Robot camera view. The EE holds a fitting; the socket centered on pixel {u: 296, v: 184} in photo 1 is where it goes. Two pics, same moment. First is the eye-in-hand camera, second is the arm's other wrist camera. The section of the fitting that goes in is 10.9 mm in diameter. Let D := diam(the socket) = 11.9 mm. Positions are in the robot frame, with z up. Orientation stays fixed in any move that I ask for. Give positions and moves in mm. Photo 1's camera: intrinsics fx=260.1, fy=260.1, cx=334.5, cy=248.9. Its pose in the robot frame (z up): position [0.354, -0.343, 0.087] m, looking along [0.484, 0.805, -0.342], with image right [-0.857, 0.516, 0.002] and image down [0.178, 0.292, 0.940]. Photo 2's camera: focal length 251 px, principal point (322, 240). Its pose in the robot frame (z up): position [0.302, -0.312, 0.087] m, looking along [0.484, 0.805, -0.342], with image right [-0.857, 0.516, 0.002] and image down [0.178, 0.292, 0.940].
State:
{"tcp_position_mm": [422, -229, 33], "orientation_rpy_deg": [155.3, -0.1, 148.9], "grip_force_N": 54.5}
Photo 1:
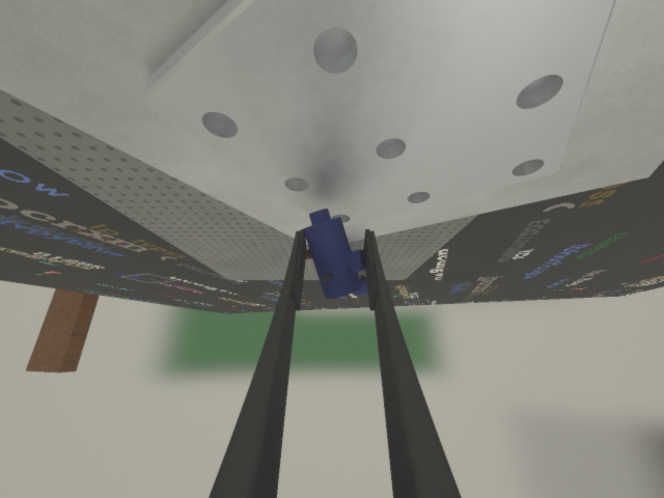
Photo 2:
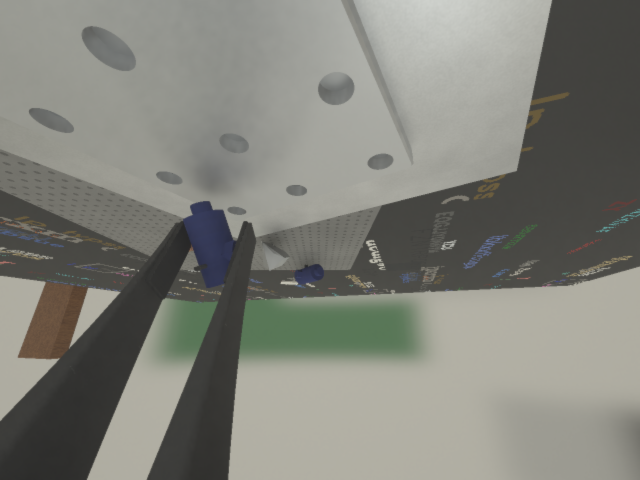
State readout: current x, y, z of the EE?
[422, -229, 33]

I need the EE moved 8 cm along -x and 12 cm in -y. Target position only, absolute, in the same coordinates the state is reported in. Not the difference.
[342, -349, 33]

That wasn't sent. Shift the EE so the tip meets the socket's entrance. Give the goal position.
[423, -247, 26]
